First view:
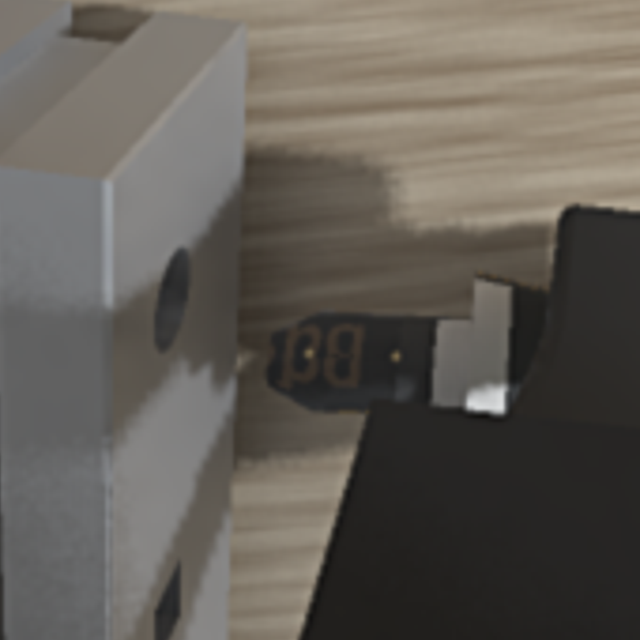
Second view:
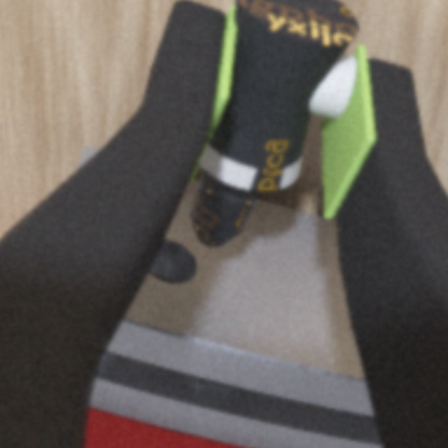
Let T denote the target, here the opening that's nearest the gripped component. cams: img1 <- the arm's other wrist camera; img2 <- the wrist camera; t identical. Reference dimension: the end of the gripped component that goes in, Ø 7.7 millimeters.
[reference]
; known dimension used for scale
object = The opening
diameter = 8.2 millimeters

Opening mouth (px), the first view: (172, 299)
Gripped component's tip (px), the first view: (271, 359)
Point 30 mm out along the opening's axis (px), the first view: (555, 349)
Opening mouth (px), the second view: (169, 261)
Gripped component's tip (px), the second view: (210, 237)
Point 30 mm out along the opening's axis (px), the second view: (236, 110)
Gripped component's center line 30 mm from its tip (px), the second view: (279, 58)
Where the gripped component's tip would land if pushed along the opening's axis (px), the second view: (193, 273)
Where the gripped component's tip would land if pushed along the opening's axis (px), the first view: (168, 345)
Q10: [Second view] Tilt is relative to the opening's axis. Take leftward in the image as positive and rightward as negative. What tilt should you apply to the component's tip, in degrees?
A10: 2.9°
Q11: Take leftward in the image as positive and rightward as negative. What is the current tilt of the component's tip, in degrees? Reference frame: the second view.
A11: -2.9°
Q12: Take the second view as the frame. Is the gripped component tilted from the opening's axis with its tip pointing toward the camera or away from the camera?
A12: Toward
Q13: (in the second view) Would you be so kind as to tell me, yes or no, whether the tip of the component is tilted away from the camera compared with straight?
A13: No
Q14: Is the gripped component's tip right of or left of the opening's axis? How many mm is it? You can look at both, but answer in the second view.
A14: Right, 3.7 mm
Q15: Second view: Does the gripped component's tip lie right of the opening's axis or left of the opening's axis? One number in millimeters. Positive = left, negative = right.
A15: -3.7
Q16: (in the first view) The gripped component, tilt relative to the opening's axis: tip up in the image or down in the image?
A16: Down
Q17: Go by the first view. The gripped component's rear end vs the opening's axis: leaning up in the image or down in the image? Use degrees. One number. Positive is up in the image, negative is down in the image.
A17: 4.6
